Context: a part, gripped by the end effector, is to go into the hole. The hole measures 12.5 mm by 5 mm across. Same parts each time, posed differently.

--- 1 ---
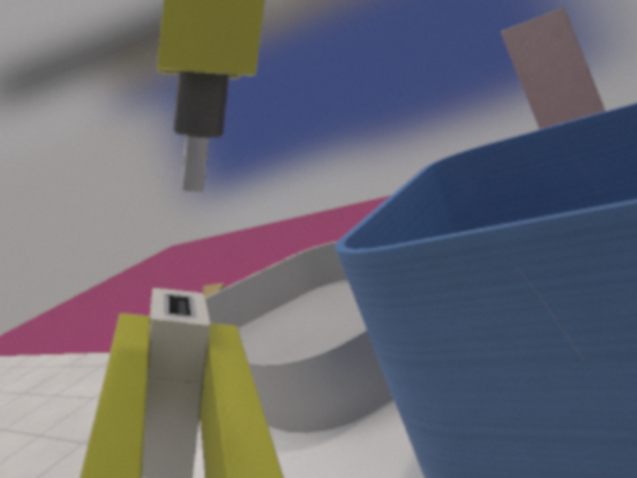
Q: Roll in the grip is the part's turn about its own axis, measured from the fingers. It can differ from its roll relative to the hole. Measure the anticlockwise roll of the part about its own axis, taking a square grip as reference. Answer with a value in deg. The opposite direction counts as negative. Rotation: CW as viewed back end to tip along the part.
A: 0
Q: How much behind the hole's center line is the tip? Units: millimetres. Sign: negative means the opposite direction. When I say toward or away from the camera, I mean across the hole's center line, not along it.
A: 0.0
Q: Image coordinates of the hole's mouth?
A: (179, 305)
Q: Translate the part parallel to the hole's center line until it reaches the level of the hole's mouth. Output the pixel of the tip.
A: (179, 305)

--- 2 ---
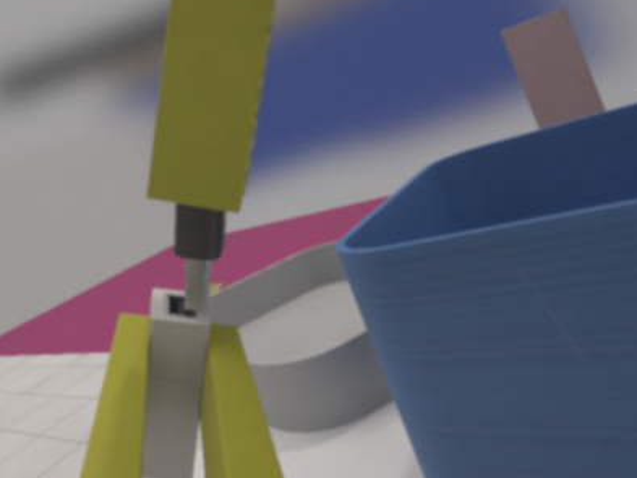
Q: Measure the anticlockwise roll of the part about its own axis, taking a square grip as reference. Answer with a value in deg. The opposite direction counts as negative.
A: 0
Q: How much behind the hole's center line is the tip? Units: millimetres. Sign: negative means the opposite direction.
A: +0.8
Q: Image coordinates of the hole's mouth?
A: (179, 305)
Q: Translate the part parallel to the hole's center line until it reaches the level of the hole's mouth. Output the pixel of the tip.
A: (197, 306)

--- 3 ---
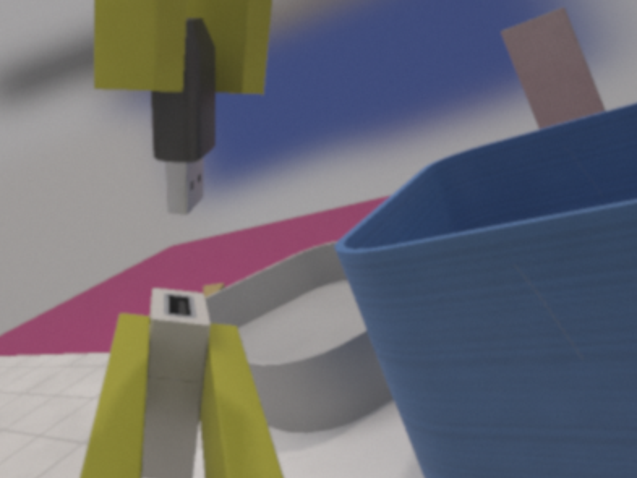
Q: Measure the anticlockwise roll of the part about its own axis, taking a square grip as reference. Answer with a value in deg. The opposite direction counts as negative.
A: +27
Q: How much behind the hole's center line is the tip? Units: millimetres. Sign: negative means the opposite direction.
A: -1.9
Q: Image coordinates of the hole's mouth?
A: (179, 305)
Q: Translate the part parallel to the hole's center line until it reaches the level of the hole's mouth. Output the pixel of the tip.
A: (175, 307)

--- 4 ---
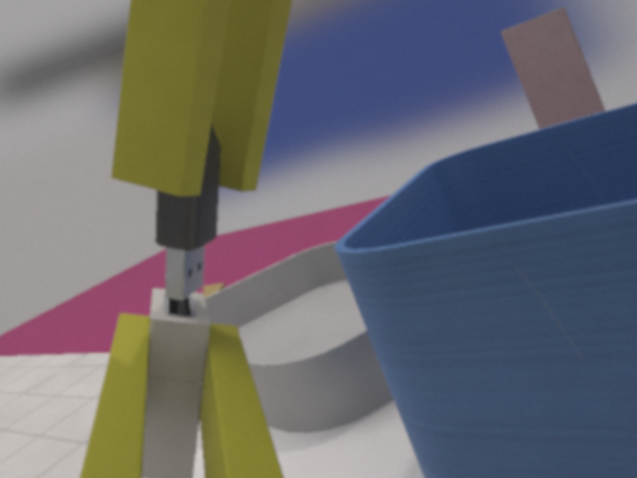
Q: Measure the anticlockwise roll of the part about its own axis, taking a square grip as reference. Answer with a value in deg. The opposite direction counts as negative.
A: +11
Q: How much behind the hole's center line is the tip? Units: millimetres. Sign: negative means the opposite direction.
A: +1.5
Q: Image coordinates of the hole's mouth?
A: (179, 305)
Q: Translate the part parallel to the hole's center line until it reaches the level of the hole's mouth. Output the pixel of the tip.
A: (183, 303)

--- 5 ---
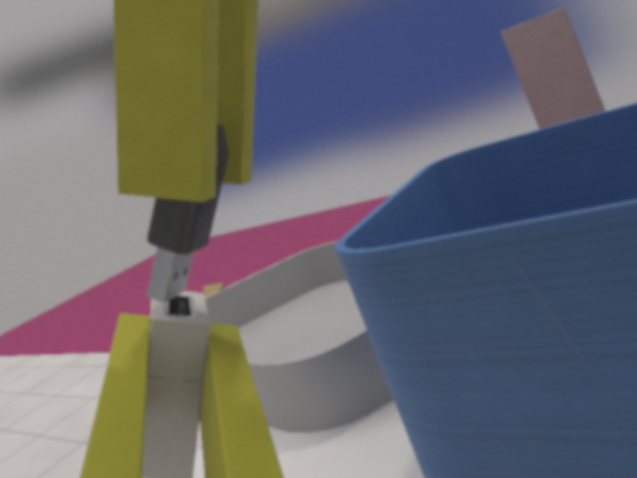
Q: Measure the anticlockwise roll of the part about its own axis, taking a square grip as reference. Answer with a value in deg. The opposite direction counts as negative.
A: 0
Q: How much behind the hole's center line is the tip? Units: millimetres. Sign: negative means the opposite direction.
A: -1.6
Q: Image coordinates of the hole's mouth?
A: (179, 305)
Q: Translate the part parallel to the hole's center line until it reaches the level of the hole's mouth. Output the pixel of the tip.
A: (165, 305)

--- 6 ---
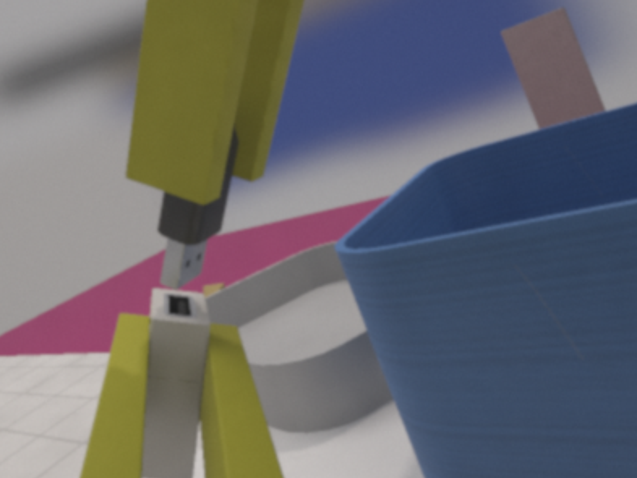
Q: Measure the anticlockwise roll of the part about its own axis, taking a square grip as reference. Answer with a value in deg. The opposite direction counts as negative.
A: 0
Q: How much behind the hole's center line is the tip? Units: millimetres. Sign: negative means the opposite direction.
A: +3.0
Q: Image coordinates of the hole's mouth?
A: (179, 305)
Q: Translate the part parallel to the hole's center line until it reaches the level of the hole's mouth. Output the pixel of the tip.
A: (178, 300)

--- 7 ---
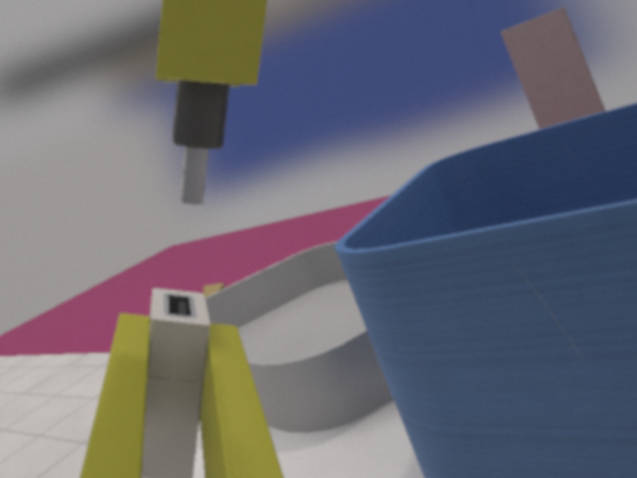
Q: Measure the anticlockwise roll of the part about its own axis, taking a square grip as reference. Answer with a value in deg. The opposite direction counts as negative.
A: 0
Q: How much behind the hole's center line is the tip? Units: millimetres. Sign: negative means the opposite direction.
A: -3.5
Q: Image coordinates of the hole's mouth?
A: (179, 305)
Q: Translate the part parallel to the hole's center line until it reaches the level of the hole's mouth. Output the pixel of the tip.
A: (179, 310)
